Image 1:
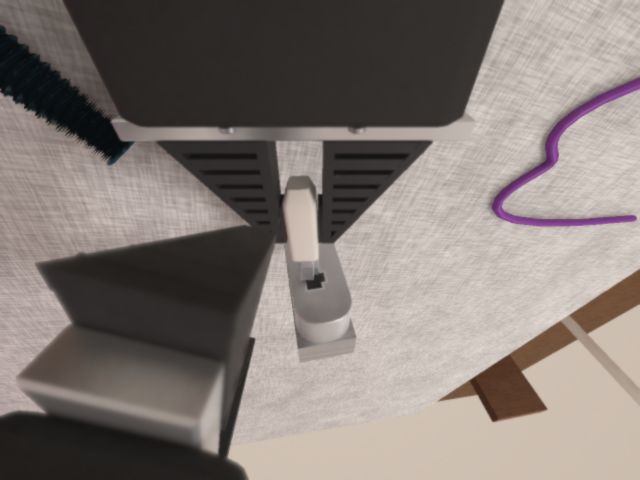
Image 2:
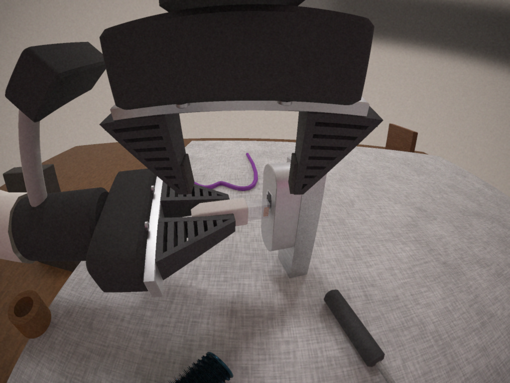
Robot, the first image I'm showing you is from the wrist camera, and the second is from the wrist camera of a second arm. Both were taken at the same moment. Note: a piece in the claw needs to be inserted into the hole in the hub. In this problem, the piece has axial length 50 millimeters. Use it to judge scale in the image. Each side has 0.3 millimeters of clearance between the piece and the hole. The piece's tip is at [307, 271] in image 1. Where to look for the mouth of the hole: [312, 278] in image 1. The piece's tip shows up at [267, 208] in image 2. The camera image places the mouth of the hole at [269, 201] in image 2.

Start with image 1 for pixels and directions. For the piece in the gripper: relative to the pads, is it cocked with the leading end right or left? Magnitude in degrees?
Right, 2 degrees

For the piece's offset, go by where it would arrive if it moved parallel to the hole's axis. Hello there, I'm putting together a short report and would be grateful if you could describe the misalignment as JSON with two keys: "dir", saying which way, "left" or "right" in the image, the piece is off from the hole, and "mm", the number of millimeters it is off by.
{"dir": "left", "mm": 2.4}

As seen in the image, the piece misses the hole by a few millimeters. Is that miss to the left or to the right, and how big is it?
To the left, 2.4 mm

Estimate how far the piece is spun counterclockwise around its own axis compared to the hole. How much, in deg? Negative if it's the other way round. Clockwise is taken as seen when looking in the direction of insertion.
-11

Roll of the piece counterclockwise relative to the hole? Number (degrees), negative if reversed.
-11

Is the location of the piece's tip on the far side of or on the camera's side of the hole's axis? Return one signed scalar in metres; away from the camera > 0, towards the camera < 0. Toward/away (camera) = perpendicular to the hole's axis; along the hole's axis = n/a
0.0037

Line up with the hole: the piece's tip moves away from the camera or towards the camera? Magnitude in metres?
Towards, 0.0037 m
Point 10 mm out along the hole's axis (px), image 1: [312, 265]
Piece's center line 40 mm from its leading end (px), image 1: [300, 204]
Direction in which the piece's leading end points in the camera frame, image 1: [0.03, 0.72, 0.69]
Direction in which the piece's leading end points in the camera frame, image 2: [0.96, -0.11, 0.27]
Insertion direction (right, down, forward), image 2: [0.96, -0.09, 0.25]
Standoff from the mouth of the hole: 0.0015 m
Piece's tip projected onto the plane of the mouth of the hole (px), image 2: [269, 207]
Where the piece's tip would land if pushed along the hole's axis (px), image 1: [307, 272]
